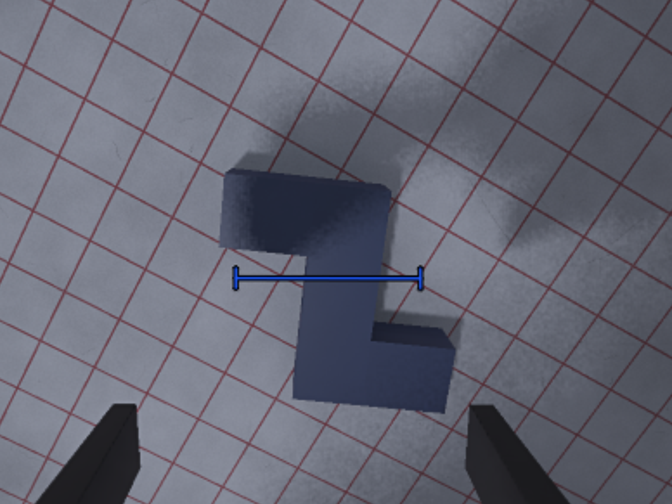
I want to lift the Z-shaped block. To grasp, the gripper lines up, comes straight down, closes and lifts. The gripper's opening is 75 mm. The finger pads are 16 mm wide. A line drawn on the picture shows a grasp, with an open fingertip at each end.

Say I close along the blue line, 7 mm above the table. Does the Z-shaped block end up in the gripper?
Yes.
